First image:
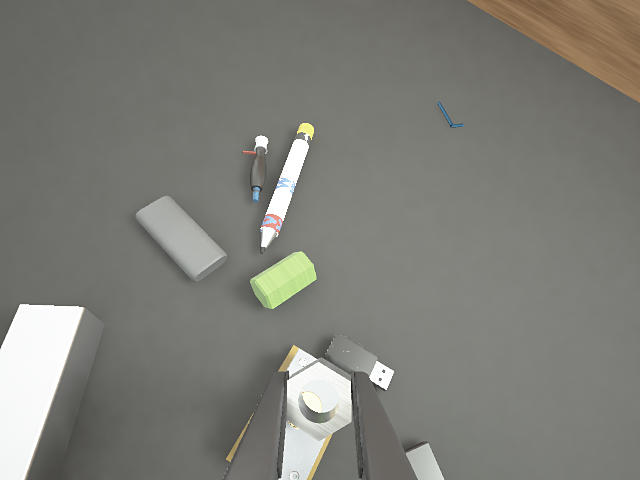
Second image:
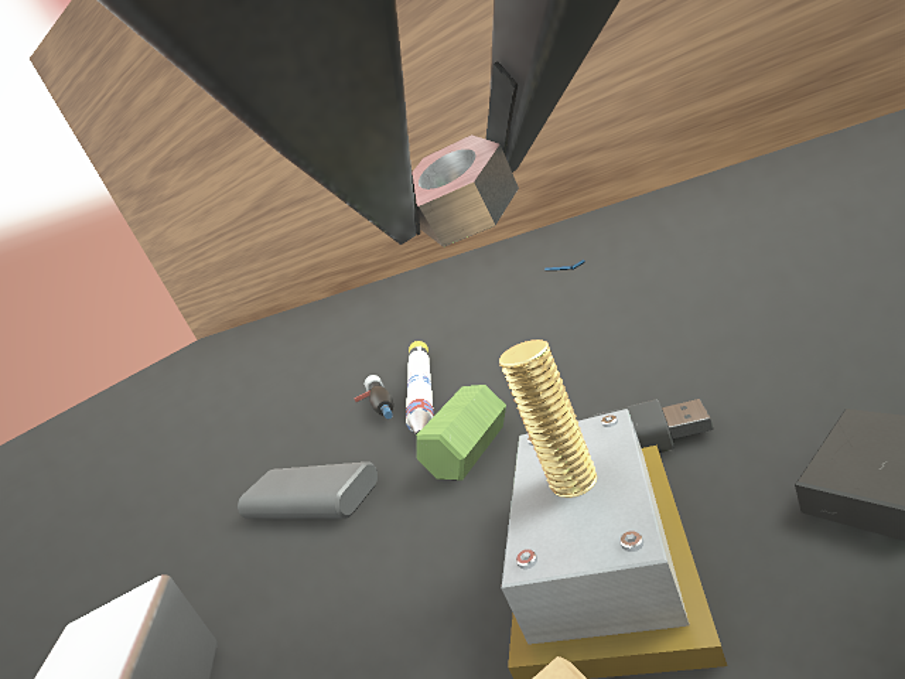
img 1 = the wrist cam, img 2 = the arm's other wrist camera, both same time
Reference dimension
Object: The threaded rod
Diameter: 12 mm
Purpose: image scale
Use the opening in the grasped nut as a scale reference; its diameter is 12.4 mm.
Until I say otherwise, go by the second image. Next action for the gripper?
Tilt the grasped nut's rear end 6 deg right and 24 deg away from the camera, pivoting on its leading end. Move the grasped nut 1.0 mm towards the camera. Then guide it straight on.
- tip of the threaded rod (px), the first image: (307, 406)
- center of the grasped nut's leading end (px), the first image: (321, 392)
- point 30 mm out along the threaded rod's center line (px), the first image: (318, 396)
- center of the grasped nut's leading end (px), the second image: (468, 210)
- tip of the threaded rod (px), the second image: (522, 351)
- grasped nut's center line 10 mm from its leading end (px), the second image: (446, 169)
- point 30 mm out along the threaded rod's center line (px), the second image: (472, 223)
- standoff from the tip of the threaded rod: 32.7 mm
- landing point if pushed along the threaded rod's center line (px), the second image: (523, 349)
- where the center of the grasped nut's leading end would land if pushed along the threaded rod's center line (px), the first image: (309, 404)
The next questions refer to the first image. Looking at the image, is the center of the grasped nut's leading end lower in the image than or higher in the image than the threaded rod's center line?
higher
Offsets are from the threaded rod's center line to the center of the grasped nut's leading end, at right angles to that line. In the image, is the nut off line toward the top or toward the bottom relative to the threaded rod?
Toward the top
